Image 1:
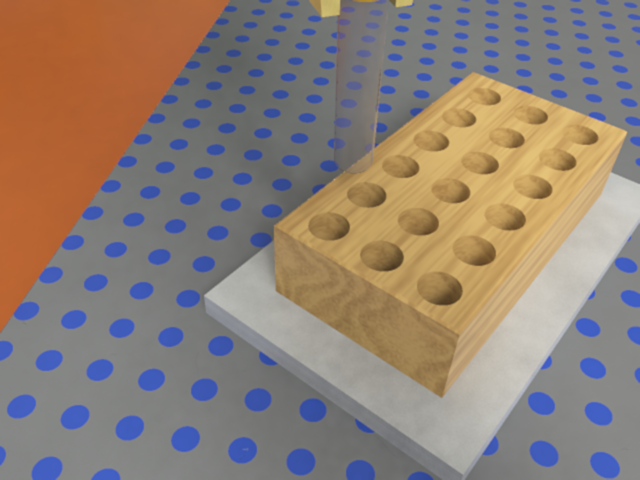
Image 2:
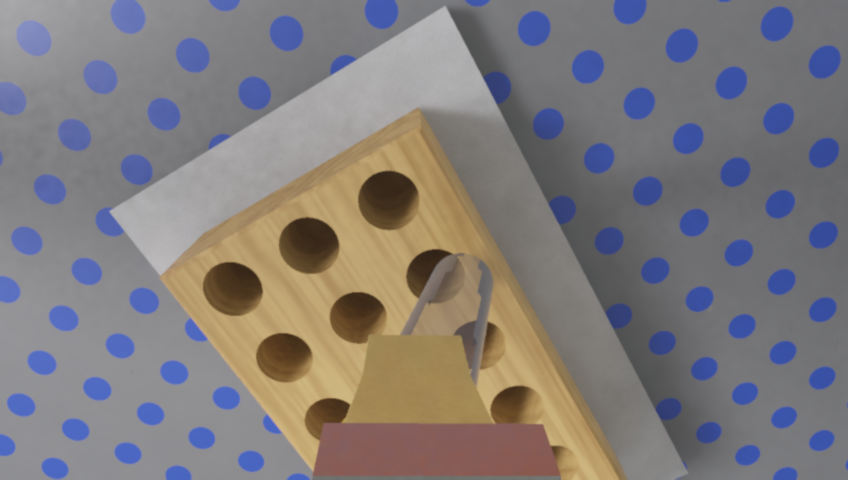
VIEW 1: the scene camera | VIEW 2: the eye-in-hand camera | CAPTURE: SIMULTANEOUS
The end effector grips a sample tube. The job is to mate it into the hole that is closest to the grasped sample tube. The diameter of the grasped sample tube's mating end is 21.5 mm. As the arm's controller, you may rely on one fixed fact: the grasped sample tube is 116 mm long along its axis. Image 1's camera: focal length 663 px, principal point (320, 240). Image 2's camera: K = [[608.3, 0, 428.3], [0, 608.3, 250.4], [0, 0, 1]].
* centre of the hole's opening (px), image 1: (366, 194)
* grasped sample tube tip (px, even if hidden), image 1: (353, 159)
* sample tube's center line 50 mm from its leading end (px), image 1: (357, 91)
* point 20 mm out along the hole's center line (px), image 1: (369, 166)
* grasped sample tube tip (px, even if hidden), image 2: (462, 282)
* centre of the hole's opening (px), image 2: (435, 276)
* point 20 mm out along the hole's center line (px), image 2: (438, 298)
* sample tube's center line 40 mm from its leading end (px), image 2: (448, 323)
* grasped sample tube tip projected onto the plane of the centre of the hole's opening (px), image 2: (457, 261)
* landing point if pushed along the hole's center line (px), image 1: (351, 188)
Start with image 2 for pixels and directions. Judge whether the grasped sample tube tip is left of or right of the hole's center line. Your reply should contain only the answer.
right
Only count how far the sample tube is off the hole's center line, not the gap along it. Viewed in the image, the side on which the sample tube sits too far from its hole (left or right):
Right
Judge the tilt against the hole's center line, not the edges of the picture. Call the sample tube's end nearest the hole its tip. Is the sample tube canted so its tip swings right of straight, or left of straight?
Right
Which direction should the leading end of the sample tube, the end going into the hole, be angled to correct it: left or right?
left
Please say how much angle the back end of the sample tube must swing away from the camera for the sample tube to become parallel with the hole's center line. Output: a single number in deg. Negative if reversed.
8
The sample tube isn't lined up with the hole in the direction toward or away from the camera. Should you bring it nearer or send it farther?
Farther
